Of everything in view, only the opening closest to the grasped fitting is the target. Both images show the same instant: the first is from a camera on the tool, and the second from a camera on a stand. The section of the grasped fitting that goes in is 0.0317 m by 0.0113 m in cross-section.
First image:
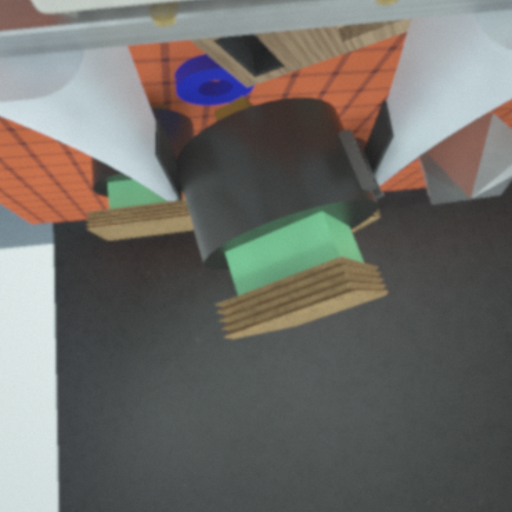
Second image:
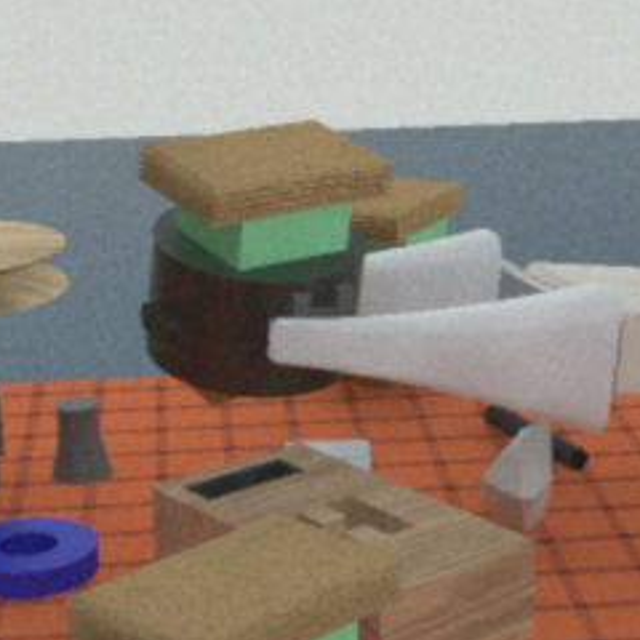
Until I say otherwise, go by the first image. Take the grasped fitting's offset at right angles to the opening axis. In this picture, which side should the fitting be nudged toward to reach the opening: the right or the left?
It should be nudged toward the right.

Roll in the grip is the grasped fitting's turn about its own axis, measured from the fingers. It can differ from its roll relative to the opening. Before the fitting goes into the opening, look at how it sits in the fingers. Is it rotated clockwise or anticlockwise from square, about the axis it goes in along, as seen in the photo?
It's rotated anticlockwise from square.

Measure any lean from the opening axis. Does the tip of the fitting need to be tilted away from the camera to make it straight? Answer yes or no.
no

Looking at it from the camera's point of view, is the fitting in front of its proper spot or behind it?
front

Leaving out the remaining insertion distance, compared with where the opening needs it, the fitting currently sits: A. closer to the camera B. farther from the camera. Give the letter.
A

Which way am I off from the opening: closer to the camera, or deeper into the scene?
Closer to the camera.

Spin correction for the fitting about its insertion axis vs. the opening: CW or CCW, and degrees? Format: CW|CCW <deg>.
CCW 2

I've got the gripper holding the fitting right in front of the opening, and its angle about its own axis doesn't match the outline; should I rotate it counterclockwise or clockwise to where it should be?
Rotate it 2° counterclockwise.

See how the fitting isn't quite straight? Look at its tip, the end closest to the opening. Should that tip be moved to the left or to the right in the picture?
Right

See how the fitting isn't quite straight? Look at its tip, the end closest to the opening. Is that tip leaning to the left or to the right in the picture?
Left
